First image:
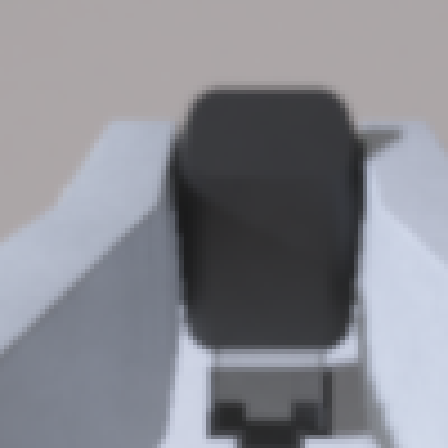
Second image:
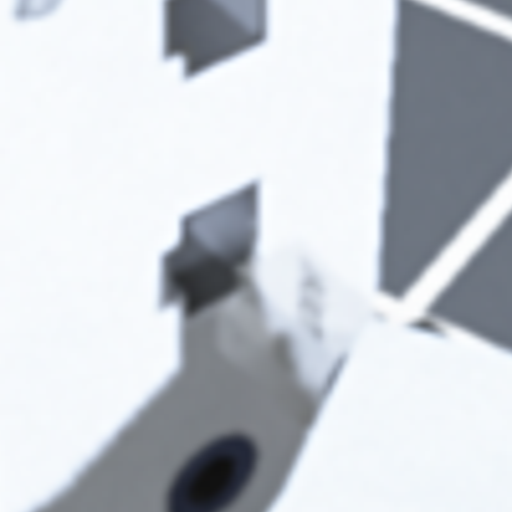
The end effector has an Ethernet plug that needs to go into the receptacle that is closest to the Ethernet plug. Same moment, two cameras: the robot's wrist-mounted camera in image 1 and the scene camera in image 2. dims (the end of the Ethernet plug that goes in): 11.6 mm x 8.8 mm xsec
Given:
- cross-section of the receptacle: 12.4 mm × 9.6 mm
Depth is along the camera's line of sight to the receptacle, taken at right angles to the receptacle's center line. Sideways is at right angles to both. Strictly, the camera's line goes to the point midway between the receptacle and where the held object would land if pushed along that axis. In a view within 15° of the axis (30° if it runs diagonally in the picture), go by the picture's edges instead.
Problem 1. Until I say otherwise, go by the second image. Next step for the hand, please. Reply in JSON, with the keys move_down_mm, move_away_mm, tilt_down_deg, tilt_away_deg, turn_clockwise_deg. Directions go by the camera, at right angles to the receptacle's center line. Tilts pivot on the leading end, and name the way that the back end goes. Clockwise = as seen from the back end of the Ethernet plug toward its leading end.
{"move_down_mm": -0.1, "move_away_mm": 0.2, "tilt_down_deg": 0, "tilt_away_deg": 0, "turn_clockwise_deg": 0}
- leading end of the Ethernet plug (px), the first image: (268, 374)
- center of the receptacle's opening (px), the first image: (269, 402)
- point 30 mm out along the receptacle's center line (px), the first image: (269, 258)
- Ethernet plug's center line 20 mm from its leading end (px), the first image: (268, 277)
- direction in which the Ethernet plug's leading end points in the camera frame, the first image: [0.00, 0.57, 0.82]
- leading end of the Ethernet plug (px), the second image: (265, 298)
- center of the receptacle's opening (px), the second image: (218, 253)
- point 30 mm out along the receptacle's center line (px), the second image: (438, 458)
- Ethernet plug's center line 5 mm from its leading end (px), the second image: (301, 331)
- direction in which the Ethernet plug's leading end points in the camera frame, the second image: [-0.52, -0.50, 0.69]
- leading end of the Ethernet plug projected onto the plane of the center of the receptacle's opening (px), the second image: (217, 253)
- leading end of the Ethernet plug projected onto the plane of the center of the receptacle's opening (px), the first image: (268, 403)
